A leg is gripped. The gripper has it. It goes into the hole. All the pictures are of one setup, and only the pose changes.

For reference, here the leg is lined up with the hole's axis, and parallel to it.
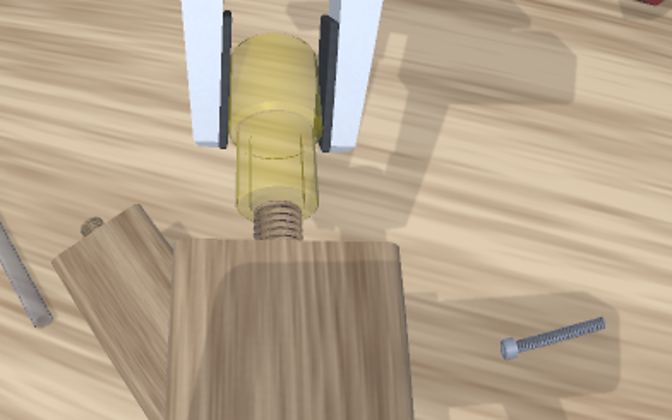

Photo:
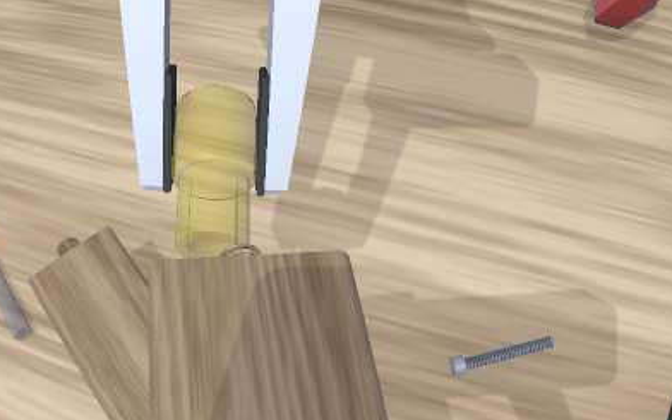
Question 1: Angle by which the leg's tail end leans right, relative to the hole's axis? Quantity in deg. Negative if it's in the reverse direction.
+5

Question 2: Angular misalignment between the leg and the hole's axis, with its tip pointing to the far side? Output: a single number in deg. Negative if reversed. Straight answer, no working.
+15

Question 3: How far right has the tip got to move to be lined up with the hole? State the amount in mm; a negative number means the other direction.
-5.1

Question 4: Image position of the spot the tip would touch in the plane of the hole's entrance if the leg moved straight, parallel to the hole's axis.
(240, 247)

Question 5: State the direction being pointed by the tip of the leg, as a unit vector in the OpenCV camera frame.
[-0.06, -0.66, 0.75]
